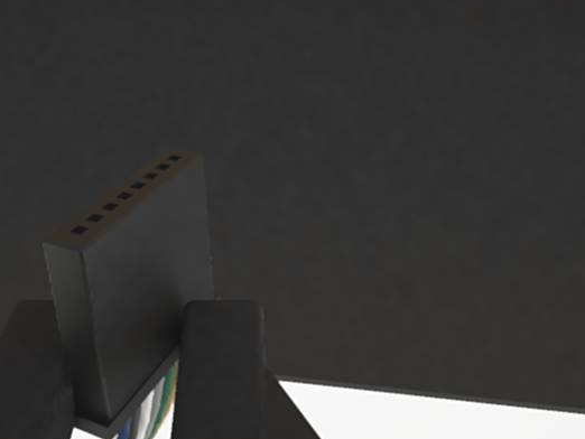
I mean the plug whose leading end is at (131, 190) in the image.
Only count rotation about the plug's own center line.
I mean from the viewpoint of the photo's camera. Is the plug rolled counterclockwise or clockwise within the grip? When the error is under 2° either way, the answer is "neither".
clockwise
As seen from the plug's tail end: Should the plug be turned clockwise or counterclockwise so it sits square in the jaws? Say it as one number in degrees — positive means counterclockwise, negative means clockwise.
-27
